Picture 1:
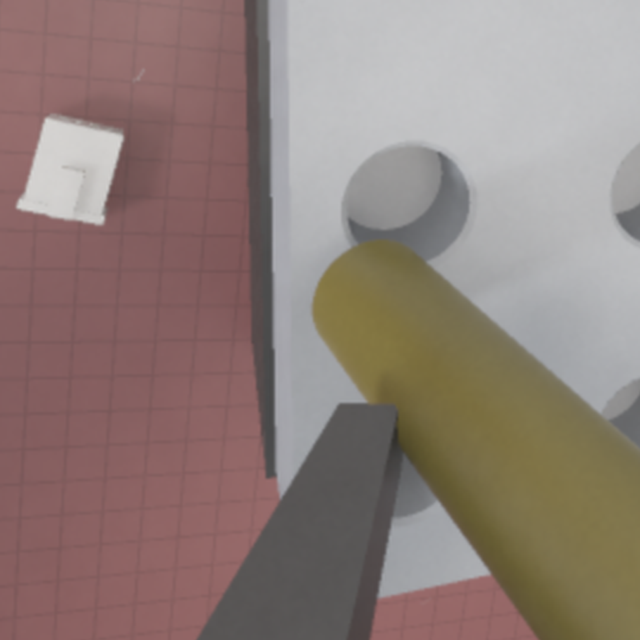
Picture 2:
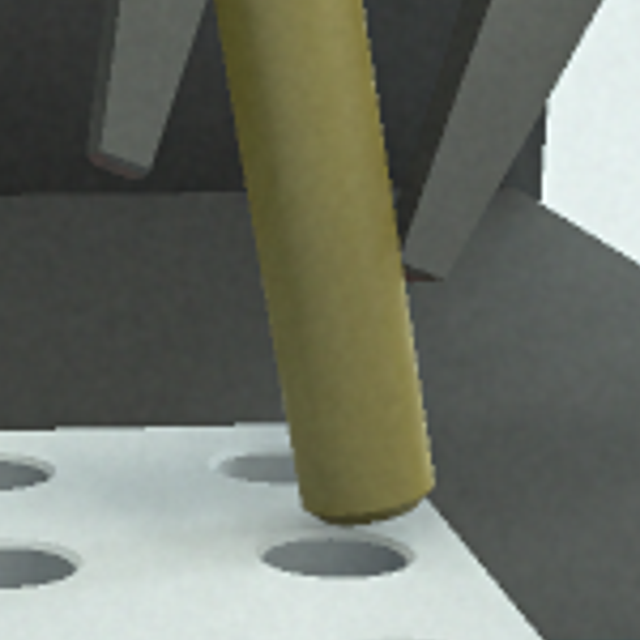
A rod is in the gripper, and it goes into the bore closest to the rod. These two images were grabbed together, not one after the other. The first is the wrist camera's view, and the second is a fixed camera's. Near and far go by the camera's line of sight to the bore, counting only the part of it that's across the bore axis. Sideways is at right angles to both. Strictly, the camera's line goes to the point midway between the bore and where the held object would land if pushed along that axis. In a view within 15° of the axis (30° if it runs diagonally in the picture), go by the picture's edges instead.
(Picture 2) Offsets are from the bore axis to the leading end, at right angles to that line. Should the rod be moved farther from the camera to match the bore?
No

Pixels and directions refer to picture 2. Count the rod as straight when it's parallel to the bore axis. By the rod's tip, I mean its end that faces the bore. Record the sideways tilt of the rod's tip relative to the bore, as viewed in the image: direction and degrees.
Right, 11°

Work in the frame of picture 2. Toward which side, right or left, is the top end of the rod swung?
left

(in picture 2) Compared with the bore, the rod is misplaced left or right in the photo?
Right
